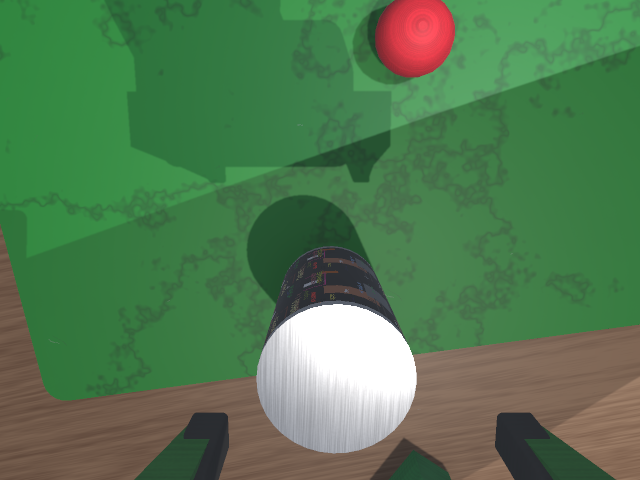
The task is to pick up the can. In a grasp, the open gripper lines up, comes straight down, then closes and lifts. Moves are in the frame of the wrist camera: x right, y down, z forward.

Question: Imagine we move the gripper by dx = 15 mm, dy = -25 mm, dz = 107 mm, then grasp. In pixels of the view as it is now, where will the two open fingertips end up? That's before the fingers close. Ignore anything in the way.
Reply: (304, 285) and (442, 285)

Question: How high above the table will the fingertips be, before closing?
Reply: 85 mm

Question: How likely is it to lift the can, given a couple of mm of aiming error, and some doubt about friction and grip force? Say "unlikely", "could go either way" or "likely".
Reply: unlikely

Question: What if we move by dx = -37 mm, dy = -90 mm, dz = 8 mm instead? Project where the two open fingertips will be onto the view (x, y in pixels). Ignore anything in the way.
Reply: (96, 78) and (344, 77)

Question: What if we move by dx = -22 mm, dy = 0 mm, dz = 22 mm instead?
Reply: (170, 399) and (393, 399)

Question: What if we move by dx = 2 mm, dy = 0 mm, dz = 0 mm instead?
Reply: (237, 430) and (503, 430)
